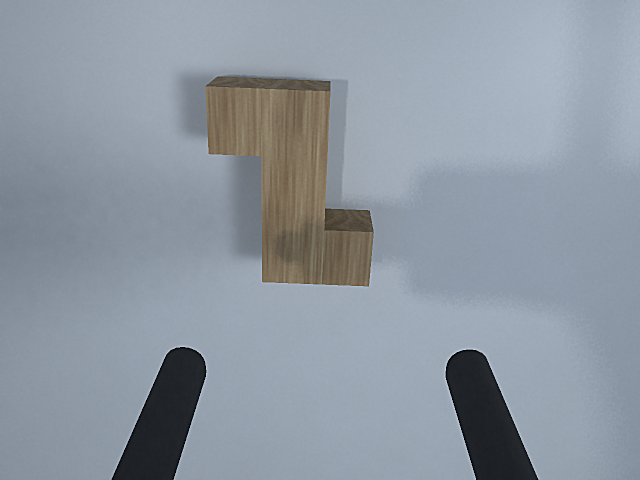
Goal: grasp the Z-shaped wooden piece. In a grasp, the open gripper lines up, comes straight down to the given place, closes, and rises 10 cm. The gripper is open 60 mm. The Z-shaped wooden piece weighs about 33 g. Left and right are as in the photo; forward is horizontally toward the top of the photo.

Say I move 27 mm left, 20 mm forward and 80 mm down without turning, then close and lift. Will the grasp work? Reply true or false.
true

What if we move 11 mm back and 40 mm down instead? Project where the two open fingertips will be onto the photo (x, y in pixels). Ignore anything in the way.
(234, 314) and (417, 315)
